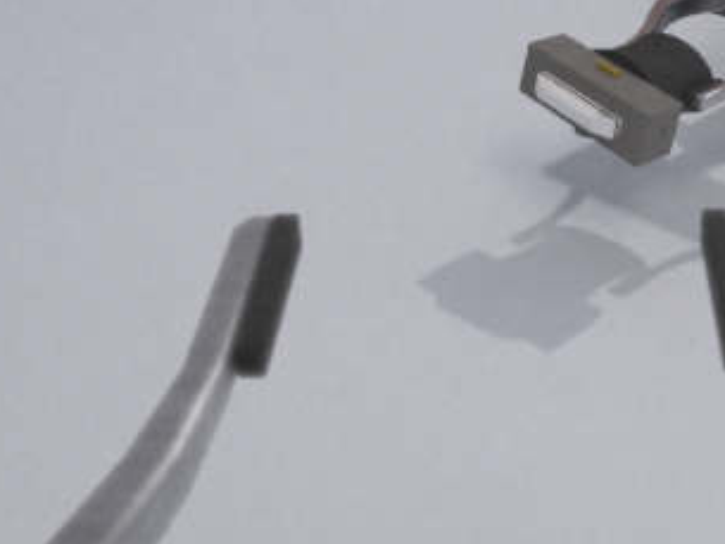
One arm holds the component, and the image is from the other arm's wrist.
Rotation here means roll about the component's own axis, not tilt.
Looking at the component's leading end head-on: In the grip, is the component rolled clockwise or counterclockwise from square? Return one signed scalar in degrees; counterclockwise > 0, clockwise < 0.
-10

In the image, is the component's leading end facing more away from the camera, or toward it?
toward
